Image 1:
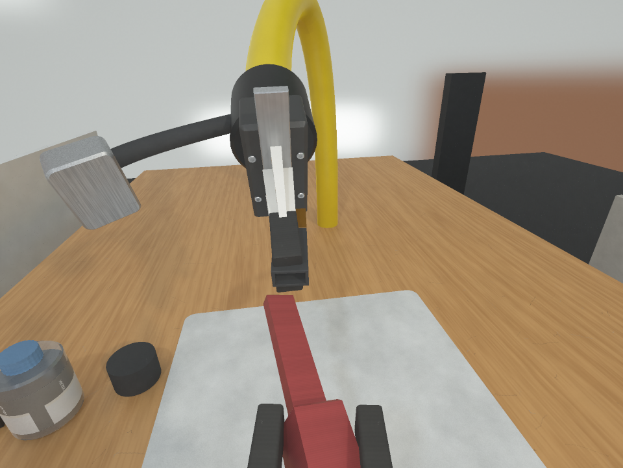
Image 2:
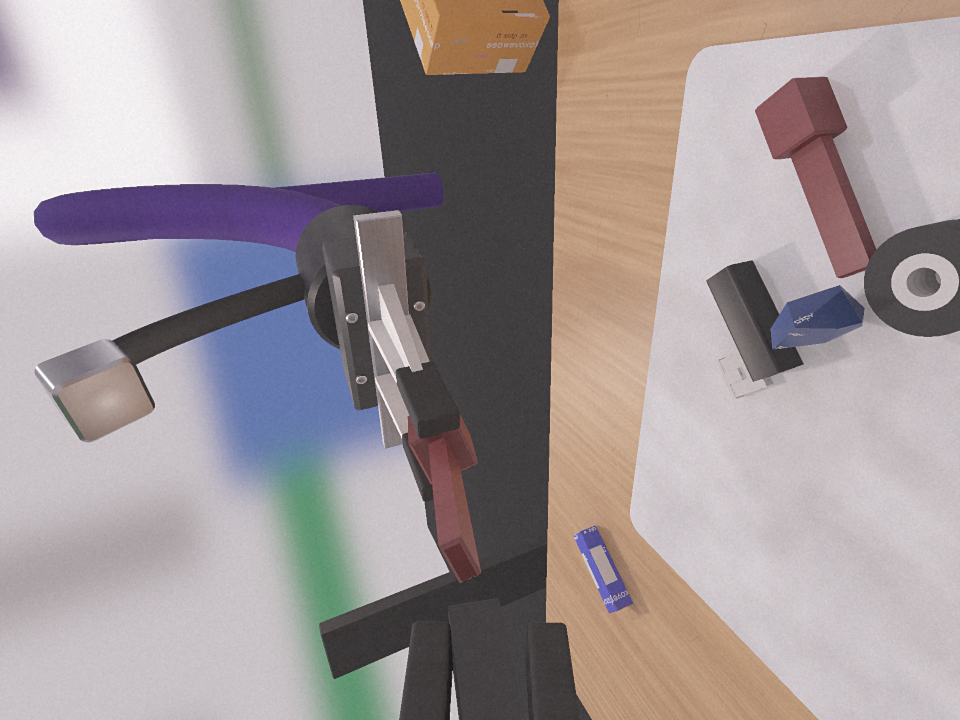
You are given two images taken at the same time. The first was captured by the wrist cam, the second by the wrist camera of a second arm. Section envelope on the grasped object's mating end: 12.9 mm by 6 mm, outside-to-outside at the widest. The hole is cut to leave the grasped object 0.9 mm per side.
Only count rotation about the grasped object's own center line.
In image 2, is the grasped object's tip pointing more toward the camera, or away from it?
Toward
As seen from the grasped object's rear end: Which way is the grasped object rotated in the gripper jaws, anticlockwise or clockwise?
Clockwise
